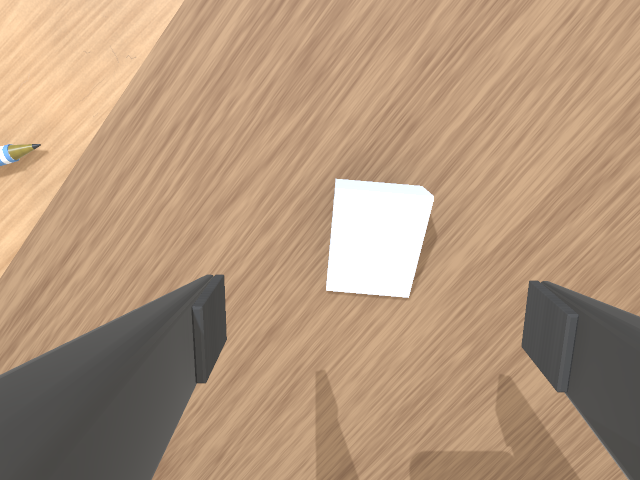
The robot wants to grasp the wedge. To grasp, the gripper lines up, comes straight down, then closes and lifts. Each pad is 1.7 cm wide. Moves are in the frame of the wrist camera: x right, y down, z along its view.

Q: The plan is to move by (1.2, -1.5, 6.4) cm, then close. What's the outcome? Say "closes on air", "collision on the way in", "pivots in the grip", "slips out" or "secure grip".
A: slips out

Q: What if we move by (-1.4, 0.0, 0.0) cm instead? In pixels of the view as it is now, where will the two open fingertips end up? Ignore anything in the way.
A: (170, 309) and (467, 315)

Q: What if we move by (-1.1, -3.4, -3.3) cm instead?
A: (128, 139) and (534, 144)
